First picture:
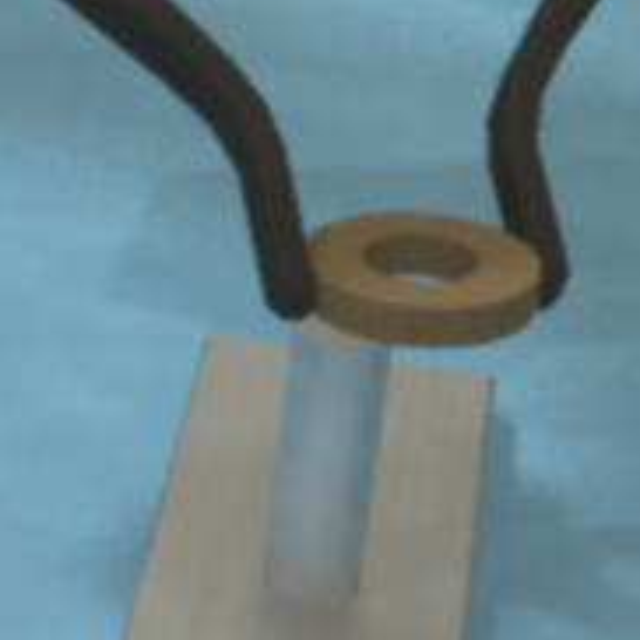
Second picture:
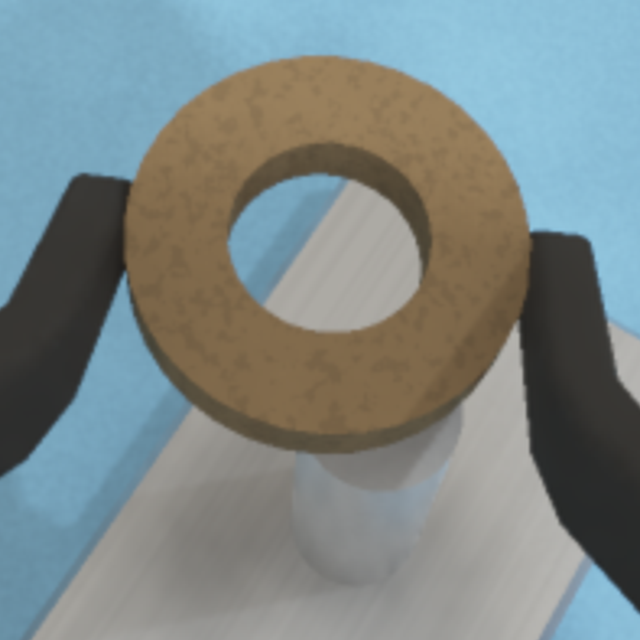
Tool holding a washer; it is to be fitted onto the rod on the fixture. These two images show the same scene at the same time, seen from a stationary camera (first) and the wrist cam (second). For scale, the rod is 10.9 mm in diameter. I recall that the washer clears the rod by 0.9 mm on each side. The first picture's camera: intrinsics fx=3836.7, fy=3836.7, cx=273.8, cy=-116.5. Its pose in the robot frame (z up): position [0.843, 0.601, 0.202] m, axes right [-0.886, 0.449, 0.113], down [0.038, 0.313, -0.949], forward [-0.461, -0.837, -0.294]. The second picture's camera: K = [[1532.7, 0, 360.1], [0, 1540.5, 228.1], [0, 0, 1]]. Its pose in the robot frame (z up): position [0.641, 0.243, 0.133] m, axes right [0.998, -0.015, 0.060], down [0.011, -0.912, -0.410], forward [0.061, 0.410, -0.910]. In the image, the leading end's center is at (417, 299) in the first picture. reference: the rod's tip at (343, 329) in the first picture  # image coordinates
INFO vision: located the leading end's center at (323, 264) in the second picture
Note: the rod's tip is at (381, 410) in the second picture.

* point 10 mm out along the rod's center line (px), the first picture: (354, 243)
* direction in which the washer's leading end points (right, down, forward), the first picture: [-0.06, 0.95, 0.31]
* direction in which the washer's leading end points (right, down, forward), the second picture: [-0.11, 0.40, 0.91]
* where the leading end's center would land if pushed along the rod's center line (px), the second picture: (320, 301)
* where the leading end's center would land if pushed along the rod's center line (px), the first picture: (410, 355)
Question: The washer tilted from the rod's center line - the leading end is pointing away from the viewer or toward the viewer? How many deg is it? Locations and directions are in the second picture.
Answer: 0°
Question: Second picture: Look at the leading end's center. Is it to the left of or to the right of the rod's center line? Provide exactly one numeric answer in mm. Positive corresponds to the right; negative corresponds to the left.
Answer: -5.2
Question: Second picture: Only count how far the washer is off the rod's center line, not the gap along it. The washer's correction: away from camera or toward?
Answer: Toward the camera.
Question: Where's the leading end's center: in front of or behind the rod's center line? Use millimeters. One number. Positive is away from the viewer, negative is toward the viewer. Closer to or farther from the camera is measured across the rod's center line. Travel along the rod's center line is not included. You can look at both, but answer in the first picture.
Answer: -4.5
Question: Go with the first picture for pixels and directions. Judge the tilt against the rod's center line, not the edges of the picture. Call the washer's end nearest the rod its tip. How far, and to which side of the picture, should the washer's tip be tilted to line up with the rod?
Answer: 3° to the left
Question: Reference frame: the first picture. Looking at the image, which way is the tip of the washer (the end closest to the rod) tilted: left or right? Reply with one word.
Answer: right
